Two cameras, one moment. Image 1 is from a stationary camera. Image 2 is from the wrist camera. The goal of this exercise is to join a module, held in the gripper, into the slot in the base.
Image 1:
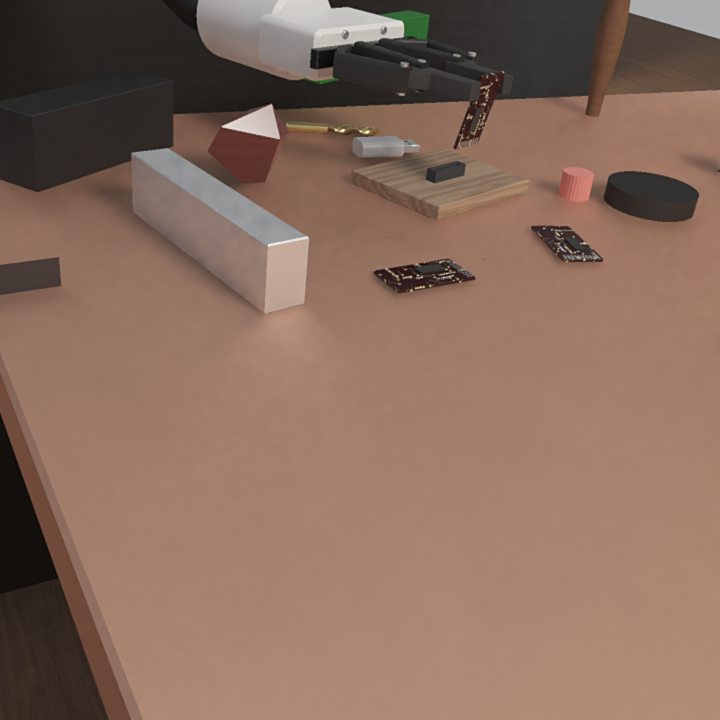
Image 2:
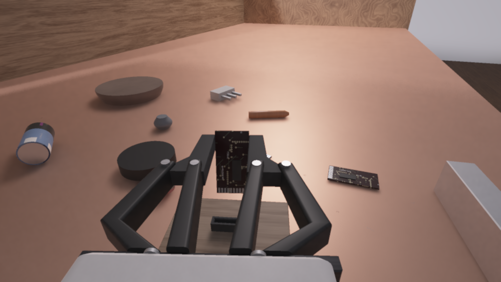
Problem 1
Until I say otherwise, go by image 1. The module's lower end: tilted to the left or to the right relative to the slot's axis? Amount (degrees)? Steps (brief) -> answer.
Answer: Lower end at (465, 145)
30 mm back along its center line: (484, 96)
If it were straight, that would be at (474, 91)
The difference has a component of 10.5 px to the right
At about 1.86 px/mm, that's 10.5 / 1.86 = 5.6 mm
Its tail end leans asin(5.6 / 30) = 11° that way, so its lower end points to the left
So: left, 11°
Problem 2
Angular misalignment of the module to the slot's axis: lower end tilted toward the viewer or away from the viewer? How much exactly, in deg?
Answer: away, 8°
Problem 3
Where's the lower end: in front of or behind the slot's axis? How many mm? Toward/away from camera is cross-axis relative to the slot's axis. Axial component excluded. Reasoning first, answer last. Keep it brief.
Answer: Image 1: lower end at (465, 145), slot at (446, 166)
Image 2: lower end at (232, 192), slot at (231, 221)
Let g be the gap along the axis, d the offset away from image 1's camera, and s the offset to the right in image 1
s ≈ 8.6 mm
In image 1 it looks 12.3 mm out along the axis: 0.95 g + 0.3 d = 12.3
In image 2 it looks 2.3 mm across the axis (right is positive): -0.9 d - 0.43 s = 2.3
Solving: g = 15.1 mm, d = -6.7 mm
So: in front, 6.7 mm
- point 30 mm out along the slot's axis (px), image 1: (454, 114)
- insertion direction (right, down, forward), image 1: [-0.10, 0.86, 0.50]
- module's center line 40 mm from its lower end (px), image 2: (232, 135)
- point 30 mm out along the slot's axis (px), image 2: (229, 185)
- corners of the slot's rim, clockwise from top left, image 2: (214, 218), (248, 220), (248, 223), (213, 221)
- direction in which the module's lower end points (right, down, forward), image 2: [-0.01, 0.96, 0.28]
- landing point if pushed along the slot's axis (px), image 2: (233, 209)
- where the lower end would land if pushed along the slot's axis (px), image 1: (461, 171)
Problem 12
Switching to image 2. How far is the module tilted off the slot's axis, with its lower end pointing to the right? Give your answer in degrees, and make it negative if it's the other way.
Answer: -2
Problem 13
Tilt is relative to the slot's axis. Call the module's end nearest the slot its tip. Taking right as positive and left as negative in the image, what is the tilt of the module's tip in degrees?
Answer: -2°
